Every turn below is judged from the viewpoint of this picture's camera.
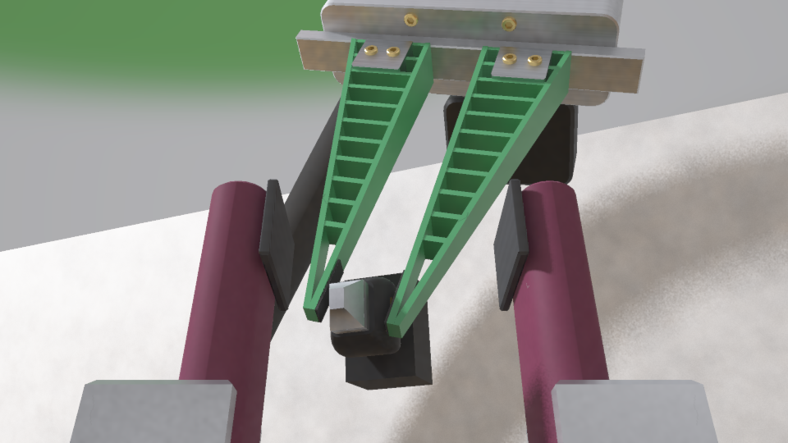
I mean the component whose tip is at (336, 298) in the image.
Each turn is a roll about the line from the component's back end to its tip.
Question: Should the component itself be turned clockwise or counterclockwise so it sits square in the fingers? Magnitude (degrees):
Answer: clockwise, 15.7 degrees
